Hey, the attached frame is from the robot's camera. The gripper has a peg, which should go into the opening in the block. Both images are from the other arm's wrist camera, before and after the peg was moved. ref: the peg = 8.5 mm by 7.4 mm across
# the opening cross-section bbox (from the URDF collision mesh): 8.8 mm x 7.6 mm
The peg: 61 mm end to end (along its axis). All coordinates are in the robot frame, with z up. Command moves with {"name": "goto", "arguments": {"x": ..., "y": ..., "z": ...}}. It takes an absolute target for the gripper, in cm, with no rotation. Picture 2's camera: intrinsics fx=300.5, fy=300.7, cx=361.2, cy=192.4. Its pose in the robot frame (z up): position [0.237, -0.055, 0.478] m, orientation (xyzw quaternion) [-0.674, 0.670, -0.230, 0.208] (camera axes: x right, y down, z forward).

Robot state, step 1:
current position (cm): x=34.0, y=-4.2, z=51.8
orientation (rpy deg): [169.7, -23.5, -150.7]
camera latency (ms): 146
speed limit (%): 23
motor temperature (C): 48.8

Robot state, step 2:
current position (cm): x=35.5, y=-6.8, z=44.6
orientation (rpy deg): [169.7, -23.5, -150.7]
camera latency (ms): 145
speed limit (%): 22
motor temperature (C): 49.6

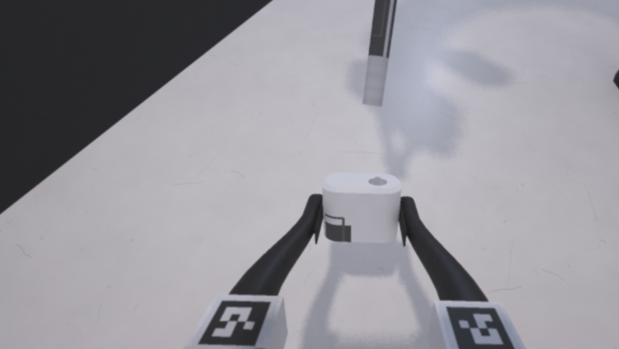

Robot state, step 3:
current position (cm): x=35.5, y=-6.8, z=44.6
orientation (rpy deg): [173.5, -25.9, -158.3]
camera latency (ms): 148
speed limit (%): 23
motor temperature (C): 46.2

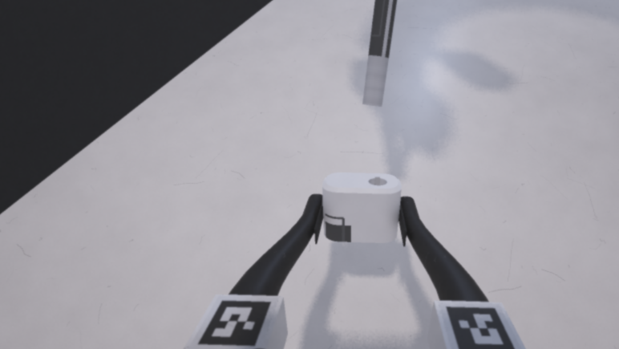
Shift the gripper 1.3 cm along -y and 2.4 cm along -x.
{"name": "goto", "arguments": {"x": 33.1, "y": -8.1, "z": 44.6}}
